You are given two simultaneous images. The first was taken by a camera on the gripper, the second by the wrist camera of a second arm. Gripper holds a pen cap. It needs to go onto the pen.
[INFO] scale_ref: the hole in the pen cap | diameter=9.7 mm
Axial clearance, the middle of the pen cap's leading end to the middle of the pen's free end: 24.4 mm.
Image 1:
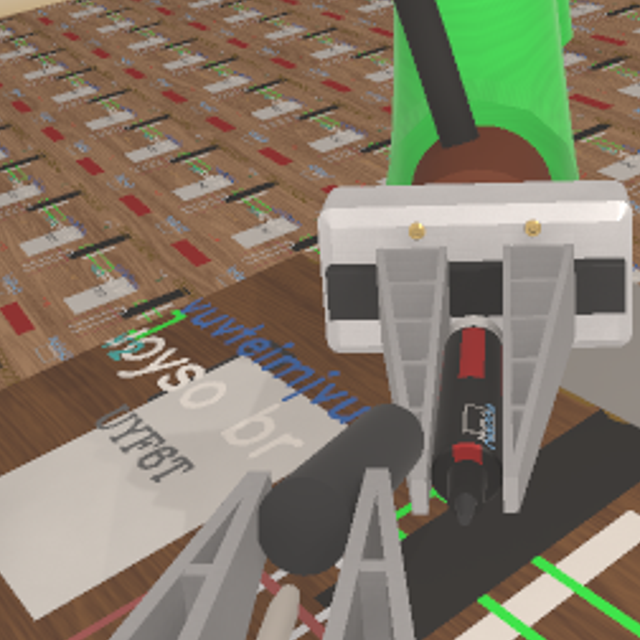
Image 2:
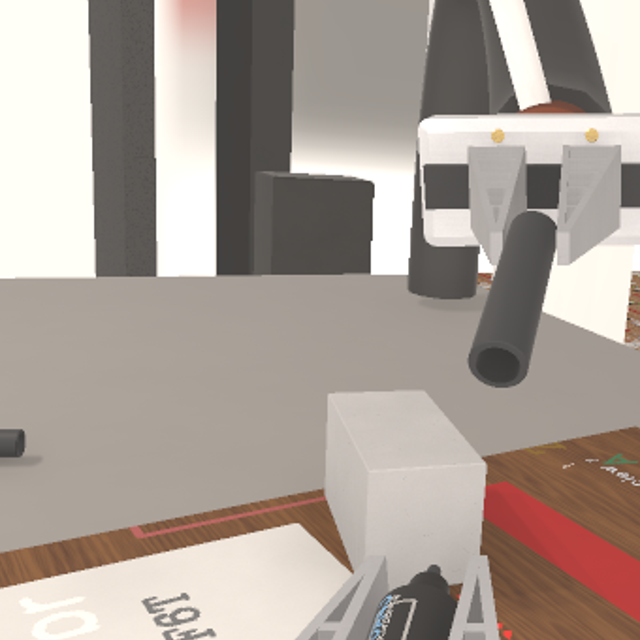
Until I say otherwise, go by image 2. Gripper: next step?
Swing the pen cap's rear end 20° to the far side, pivoting on its leading end. Shift the pen cap 1.6 mm left and 35.6 mm to the far side. Then slide it straight on.
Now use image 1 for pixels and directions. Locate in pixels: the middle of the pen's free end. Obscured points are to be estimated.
(464, 520)
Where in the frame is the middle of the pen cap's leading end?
(389, 439)
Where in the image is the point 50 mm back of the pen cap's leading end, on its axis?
(312, 516)
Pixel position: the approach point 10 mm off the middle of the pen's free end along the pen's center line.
(463, 549)
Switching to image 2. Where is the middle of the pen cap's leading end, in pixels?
(497, 365)
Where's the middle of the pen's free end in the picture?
(434, 570)
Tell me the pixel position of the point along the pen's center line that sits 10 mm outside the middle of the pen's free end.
(441, 543)
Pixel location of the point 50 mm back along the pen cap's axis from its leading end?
(531, 242)
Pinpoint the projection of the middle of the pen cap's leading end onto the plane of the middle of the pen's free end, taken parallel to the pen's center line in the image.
(486, 411)
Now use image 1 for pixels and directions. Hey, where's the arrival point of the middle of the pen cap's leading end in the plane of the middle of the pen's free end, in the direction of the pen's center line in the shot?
(400, 374)
